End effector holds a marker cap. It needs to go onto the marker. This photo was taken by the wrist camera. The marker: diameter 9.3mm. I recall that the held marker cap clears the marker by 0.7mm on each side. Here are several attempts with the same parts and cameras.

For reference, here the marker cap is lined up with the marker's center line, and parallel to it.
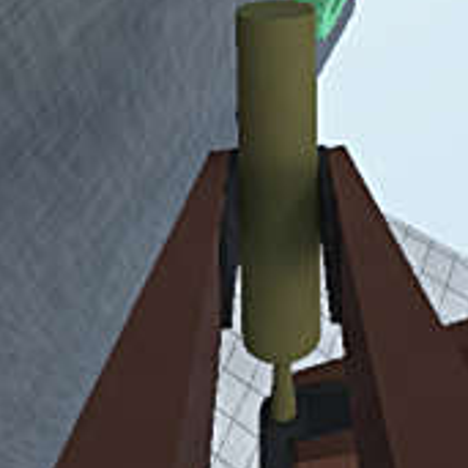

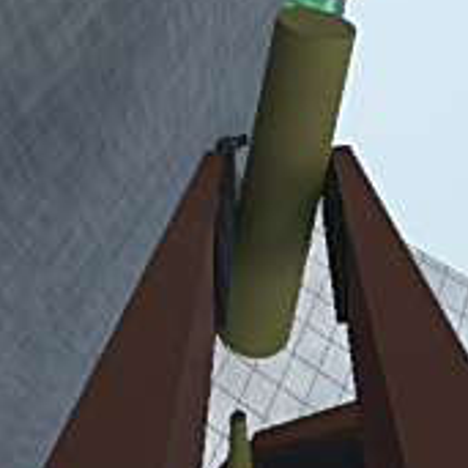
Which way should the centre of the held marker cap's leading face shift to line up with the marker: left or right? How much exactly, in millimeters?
2.8 mm left
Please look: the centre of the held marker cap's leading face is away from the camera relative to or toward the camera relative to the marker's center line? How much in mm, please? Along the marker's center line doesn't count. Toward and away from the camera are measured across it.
0.1 mm away

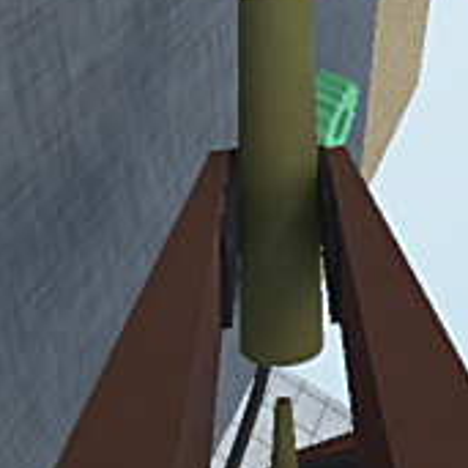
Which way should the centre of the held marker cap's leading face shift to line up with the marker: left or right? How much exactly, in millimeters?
0.0 mm
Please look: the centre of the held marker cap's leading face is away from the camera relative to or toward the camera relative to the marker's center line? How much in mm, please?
0.2 mm toward

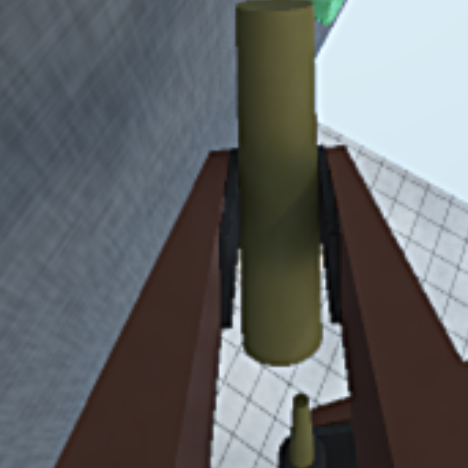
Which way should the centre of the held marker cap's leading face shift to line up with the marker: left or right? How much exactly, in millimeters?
3.1 mm right
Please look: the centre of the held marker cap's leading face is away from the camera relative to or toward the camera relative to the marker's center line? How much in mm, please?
0.3 mm away

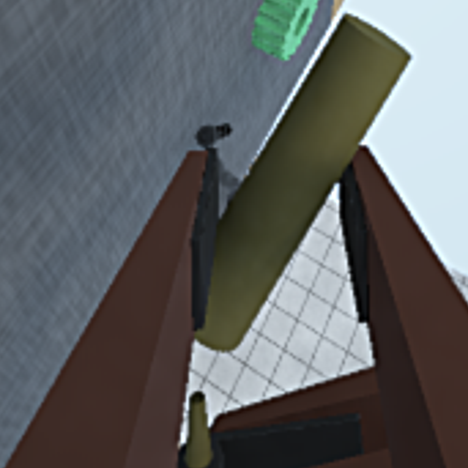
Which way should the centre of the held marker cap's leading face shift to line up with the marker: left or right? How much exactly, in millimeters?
2.0 mm left
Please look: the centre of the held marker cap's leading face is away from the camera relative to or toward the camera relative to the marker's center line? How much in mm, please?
0.8 mm toward

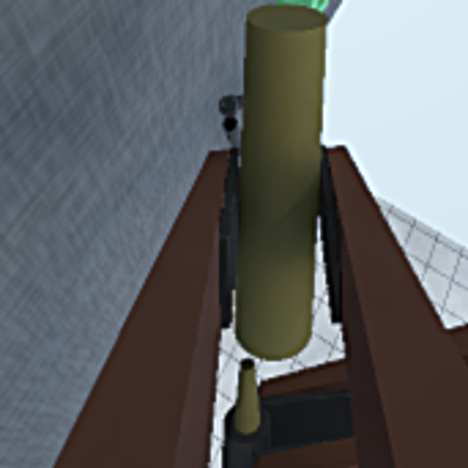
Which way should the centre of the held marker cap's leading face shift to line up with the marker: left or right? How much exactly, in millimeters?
4.6 mm left
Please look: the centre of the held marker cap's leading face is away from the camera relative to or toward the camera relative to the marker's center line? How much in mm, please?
2.0 mm away
